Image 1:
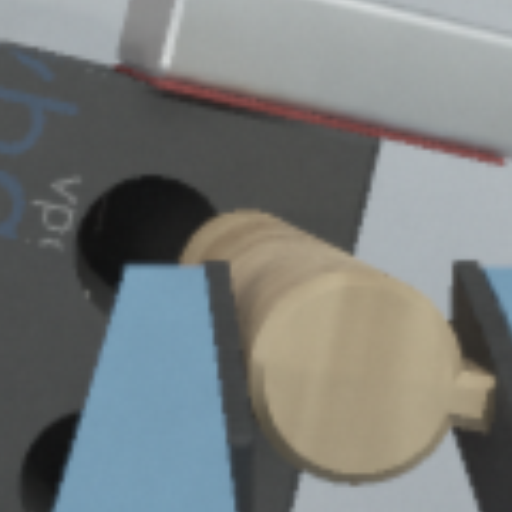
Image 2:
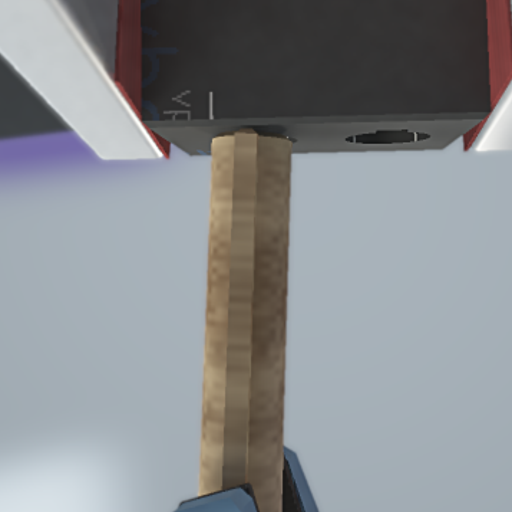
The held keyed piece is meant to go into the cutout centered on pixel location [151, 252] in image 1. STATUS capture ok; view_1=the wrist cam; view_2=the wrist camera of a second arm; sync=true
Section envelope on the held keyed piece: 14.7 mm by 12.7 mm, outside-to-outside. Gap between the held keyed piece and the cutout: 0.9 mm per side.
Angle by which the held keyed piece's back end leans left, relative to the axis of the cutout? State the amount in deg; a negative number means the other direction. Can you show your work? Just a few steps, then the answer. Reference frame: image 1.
Leading end at (245, 278)
50 mm back along its center line: (316, 342)
If it were straight, that would be at (300, 375)
The difference has a component of 16.4 px right
At about 14.78 px/mm, that's 16.4 / 14.78 = 1.1 mm
Its back end leans asin(1.1 / 50) = 1° that way, so its leading end points left
So: -1

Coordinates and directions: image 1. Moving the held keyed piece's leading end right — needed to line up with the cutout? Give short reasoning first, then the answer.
Leading end at (245, 278), cutout at (151, 252)
Gap along the axis ≈ 0.4 mm
Pushed straight in, it lands at (245, 278)
Its miss has a component of 94.0 px right
Scale that way ≈ 10.76 px/mm
Offset = 94.0 / 10.76 = 8.7 mm
So: No

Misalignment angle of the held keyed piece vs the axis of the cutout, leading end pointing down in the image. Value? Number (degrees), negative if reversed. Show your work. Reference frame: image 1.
Leading end at (245, 278)
50 mm back along its center line: (316, 342)
If it were straight, that would be at (300, 375)
The difference has a component of 33.4 px up in the image
At about 14.7 px/mm, that's 33.4 / 14.7 = 2.3 mm
Its back end leans asin(2.3 / 50) = 3° that way, so its leading end points down in the image
So: 3

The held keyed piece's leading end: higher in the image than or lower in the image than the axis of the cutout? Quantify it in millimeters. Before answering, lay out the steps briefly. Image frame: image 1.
Leading end at (245, 278), cutout at (151, 252)
Gap along the axis ≈ 0.4 mm
Pushed straight in, it lands at (245, 278)
Its miss has a component of 25.4 px down in the image
Scale that way ≈ 10.72 px/mm
Offset = 25.4 / 10.72 = 2.4 mm
So: Lower, 2.4 mm
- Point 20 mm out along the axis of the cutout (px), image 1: (157, 281)
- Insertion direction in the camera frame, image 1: [0.00, -0.03, 1.00]
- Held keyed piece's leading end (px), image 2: (252, 136)
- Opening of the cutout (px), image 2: (255, 141)
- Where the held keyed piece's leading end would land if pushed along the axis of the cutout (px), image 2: (252, 133)

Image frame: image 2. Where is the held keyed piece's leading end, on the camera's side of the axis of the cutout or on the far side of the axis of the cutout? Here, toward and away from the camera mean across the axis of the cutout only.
Camera's side

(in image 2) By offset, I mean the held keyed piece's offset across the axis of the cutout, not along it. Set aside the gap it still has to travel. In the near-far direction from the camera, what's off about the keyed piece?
It's too near the camera.
